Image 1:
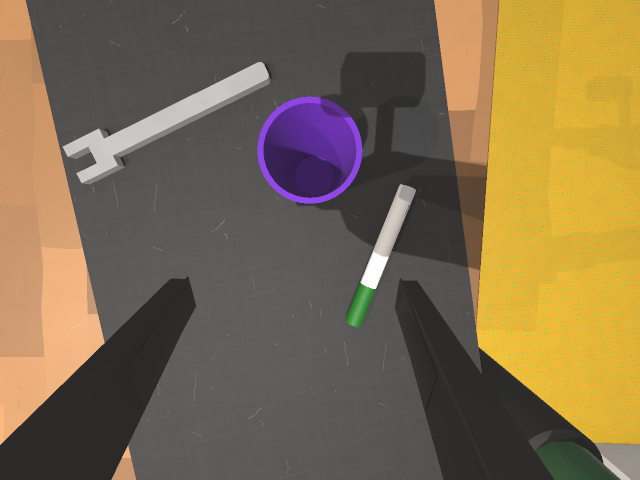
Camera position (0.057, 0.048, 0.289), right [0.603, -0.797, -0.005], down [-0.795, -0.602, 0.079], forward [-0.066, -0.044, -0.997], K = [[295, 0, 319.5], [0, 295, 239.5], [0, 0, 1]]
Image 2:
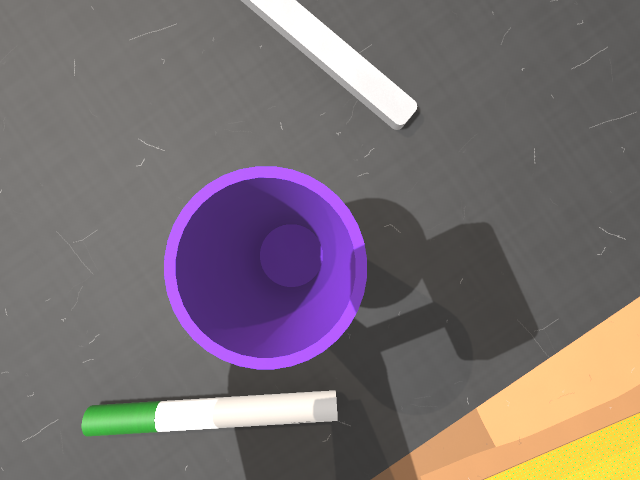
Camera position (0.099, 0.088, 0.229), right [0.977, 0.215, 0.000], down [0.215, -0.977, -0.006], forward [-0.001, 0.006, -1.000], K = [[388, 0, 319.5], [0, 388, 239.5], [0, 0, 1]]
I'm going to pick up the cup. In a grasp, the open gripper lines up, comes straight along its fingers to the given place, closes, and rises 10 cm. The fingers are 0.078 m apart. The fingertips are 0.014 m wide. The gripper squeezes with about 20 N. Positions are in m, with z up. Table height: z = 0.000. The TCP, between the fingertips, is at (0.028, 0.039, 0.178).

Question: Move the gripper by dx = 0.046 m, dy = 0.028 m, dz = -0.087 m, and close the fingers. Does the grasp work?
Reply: Yes.

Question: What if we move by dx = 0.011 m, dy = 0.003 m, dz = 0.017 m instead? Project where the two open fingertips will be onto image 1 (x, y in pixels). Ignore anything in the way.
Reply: (180, 272) and (422, 274)
